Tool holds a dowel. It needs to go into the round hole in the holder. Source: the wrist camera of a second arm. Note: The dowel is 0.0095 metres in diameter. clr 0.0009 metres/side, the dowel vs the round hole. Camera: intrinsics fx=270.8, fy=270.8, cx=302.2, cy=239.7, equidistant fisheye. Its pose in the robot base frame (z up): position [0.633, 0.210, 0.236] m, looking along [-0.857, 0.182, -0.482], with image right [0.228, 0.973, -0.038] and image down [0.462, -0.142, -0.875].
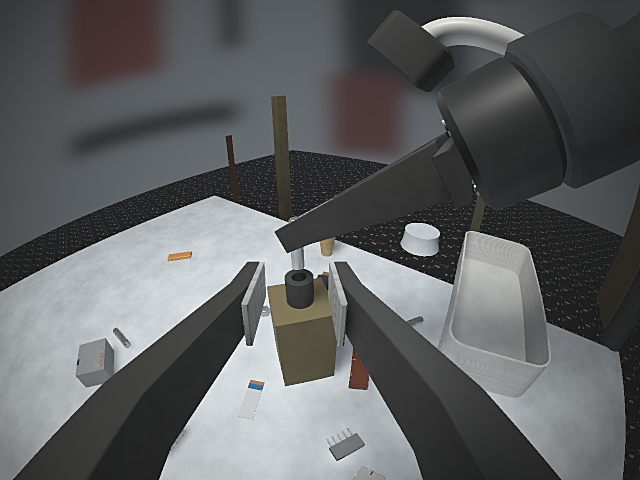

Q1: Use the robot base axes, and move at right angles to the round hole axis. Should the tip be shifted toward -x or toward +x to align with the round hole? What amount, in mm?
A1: 1 mm +x

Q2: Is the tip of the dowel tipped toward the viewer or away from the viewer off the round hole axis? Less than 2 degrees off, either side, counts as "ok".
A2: ok

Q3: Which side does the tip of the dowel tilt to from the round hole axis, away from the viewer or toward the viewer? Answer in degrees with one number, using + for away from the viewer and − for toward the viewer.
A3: 0

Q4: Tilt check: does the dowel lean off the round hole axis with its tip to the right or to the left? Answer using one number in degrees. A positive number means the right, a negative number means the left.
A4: 0

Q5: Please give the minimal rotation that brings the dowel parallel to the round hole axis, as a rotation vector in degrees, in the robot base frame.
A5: [0, 0, 0]

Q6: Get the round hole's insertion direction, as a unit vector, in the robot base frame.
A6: [0.00, 0.00, -1.00]

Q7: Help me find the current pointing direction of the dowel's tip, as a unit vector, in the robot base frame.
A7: [0.01, 0.00, -1.00]

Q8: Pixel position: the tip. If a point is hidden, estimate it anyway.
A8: (298, 268)

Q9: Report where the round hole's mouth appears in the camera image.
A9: (298, 276)

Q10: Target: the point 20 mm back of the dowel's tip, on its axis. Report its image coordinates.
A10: (296, 245)

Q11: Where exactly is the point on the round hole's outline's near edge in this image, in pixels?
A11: (299, 280)

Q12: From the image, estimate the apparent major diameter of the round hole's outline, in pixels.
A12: 15

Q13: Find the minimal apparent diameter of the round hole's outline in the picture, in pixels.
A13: 9

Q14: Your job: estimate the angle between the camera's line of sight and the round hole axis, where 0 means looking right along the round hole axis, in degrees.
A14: 54

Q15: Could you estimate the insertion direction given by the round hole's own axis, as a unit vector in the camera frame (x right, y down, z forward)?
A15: [0.04, 0.88, 0.48]

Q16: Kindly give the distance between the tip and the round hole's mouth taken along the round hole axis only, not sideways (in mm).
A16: 7

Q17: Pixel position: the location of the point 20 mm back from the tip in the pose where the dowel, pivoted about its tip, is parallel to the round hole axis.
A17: (297, 245)

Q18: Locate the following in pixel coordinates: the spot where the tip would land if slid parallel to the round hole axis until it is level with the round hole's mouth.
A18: (298, 276)
